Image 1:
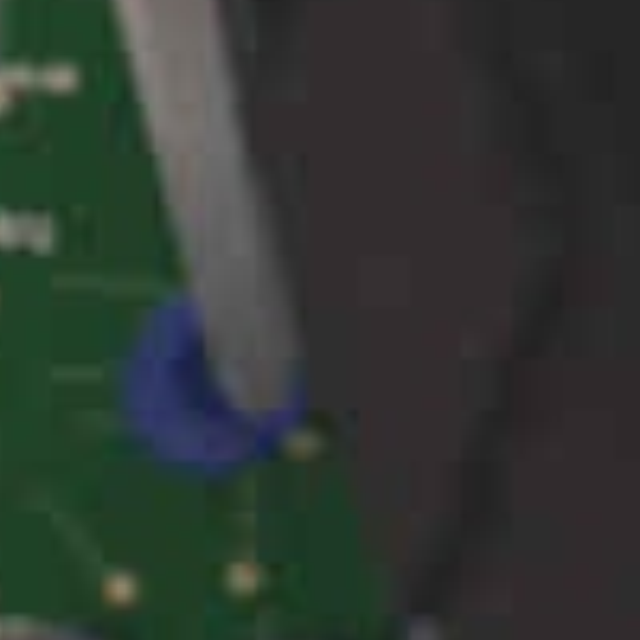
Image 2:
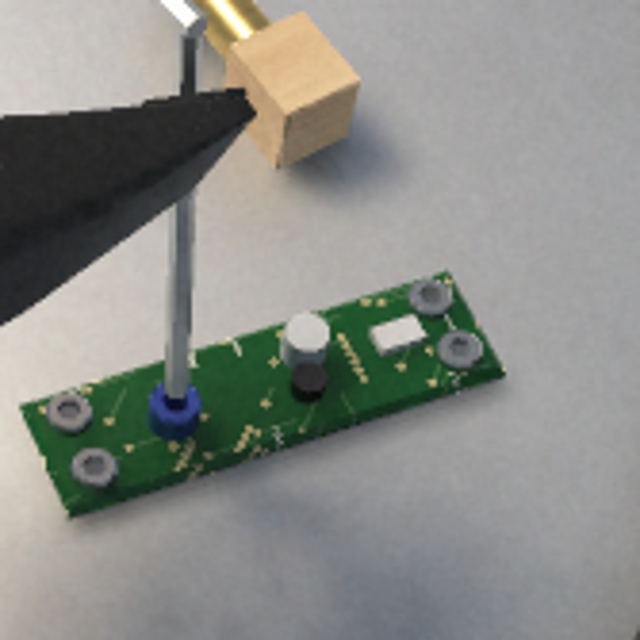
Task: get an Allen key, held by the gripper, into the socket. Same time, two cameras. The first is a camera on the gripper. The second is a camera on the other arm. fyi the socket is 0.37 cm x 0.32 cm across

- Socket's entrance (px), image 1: (217, 373)
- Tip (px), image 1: (258, 375)
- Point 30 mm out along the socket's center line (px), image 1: (328, 208)
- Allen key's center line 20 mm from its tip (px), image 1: (235, 260)
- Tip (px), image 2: (176, 390)
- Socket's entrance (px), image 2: (176, 400)
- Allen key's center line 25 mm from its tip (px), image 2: (180, 262)
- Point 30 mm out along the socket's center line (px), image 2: (195, 276)
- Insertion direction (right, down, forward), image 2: [-0.01, 0.50, 0.86]
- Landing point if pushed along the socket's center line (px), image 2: (173, 408)
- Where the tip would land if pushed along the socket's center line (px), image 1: (243, 396)
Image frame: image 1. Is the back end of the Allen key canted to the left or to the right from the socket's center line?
Left
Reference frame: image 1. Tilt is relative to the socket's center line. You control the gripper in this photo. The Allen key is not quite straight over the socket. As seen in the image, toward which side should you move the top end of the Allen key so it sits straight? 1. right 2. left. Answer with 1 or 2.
1
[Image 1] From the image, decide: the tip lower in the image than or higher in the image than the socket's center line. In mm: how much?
1.0 mm lower
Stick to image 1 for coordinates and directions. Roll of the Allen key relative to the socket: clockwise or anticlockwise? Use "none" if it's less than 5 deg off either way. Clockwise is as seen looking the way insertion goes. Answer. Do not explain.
Anticlockwise
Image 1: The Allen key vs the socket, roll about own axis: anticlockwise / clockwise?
Anticlockwise
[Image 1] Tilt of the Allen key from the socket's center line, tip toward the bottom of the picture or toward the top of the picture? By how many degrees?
1 deg down
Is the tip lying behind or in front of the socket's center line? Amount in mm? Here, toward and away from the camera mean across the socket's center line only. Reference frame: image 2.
1.3 mm in front
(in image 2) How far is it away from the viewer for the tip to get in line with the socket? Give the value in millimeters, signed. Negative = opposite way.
1.3
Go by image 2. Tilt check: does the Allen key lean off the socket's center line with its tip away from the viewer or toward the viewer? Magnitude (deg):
8 deg toward
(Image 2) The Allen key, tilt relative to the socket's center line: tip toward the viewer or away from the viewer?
Toward
